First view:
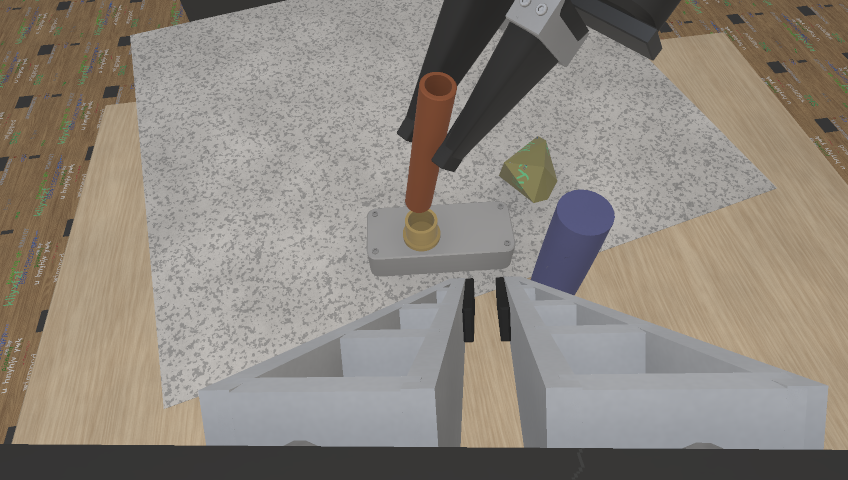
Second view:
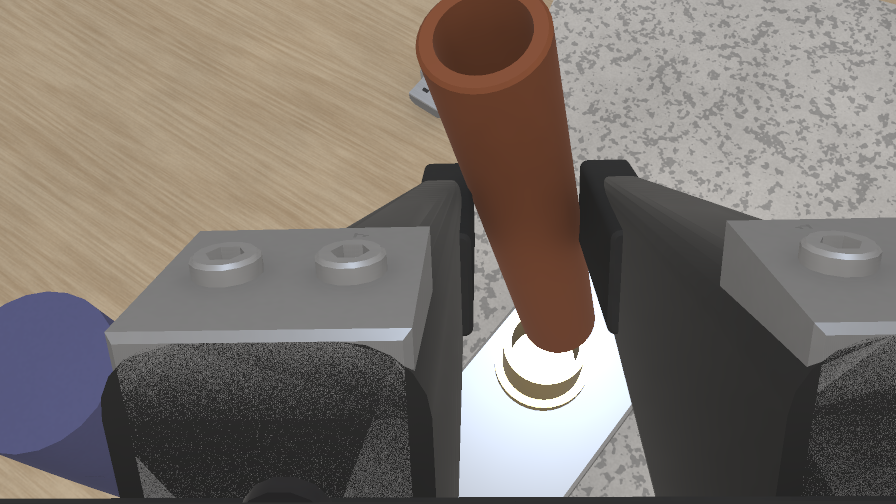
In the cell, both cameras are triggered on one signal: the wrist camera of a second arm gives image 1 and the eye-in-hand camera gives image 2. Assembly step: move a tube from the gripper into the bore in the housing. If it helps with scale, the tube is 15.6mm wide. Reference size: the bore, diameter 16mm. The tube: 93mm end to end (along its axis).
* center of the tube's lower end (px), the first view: (418, 201)
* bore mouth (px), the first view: (421, 220)
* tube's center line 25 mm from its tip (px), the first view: (422, 177)
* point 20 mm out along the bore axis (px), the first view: (420, 199)
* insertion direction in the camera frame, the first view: [0.02, 0.54, 0.84]
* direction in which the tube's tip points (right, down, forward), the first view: [-0.10, 0.44, 0.89]
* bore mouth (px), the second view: (545, 343)
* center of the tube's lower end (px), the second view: (558, 318)
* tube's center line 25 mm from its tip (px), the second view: (546, 272)
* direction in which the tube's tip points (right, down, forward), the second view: [0.21, 0.41, 0.89]
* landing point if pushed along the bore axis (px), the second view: (552, 343)
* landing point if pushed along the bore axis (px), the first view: (419, 218)

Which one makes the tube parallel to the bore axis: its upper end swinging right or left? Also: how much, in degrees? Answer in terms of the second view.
9.1° right

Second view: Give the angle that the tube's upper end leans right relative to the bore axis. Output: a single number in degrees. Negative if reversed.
-9.1

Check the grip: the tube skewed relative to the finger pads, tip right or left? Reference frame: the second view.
right

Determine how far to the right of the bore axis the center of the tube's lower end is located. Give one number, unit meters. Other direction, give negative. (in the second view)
0.0017

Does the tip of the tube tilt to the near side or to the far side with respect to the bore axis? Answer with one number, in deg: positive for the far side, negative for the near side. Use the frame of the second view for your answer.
2.3

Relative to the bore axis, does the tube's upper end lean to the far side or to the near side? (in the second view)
near side
